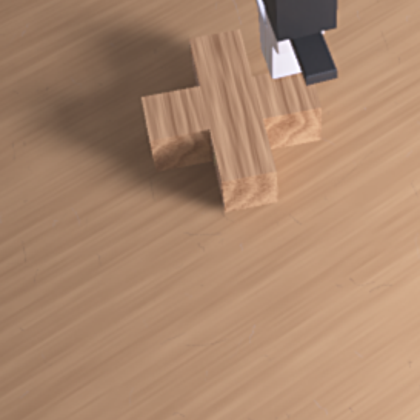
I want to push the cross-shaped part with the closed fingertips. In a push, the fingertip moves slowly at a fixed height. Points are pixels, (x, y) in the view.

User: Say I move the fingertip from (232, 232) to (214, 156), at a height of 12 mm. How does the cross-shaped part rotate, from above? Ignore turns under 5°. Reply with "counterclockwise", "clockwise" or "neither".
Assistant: clockwise
